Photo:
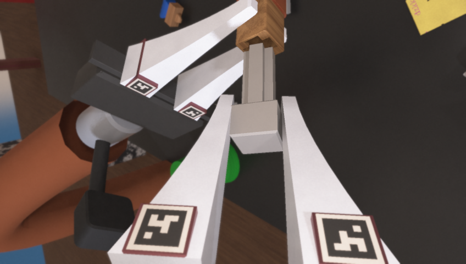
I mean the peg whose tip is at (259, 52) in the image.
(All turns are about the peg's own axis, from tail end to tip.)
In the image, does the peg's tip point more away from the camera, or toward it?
away
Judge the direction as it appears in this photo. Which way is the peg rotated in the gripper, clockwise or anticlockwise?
anticlockwise
